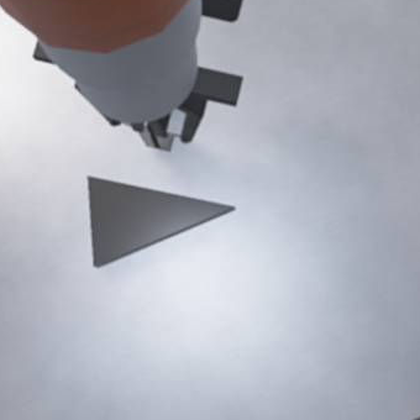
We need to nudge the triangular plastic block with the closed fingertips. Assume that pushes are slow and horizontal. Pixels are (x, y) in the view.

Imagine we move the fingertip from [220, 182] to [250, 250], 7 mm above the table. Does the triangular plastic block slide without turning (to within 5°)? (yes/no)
no
